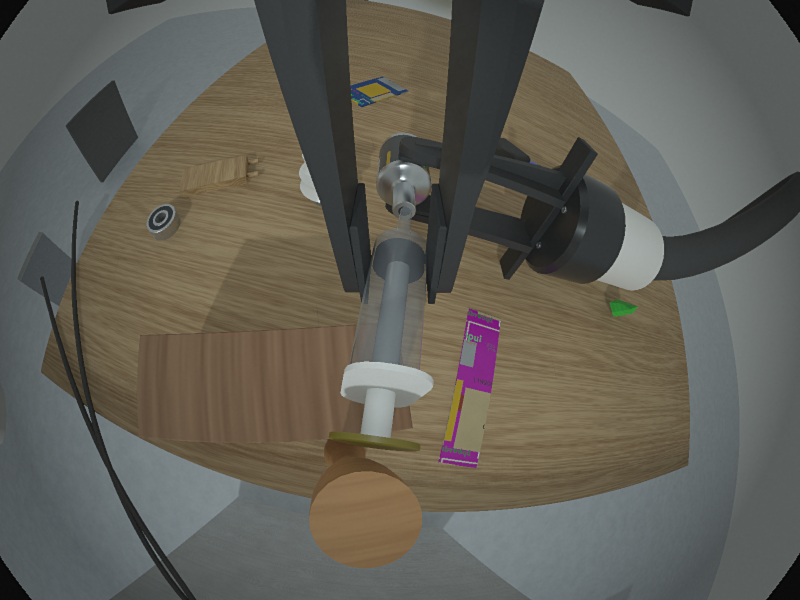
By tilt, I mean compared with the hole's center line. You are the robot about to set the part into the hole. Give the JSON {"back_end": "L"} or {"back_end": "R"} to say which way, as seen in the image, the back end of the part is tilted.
{"back_end": "L"}

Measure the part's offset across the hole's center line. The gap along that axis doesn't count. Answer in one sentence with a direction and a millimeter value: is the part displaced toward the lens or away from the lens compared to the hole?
It is displaced 19 mm toward the lens.

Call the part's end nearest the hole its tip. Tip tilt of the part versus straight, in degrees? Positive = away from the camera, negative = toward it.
-2°

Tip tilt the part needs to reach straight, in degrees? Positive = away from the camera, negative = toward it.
+2°

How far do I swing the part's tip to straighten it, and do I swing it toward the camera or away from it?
2°, away from the camera

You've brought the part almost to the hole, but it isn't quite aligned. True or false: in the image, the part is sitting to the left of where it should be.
False

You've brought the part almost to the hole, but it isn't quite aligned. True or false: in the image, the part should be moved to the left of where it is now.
True

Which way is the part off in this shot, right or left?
It's off to the right.
